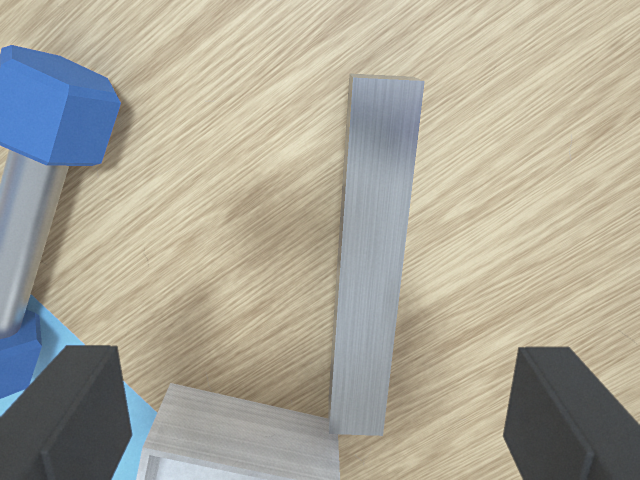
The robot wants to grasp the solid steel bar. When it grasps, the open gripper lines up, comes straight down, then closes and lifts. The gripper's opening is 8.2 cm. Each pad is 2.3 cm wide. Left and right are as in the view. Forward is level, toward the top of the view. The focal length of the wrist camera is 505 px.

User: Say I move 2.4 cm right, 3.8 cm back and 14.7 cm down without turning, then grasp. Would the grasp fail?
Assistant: No.

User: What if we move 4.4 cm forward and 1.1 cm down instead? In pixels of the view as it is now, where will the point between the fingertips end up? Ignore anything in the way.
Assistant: (317, 178)

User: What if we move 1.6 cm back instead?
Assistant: (318, 450)

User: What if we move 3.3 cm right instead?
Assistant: (472, 392)

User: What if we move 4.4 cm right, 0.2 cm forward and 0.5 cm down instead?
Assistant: (514, 370)

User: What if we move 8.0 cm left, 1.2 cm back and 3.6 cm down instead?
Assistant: (40, 344)

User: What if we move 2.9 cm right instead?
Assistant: (454, 392)

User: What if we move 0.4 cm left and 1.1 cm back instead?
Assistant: (300, 432)

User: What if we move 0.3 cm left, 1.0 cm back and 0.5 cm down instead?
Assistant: (303, 413)
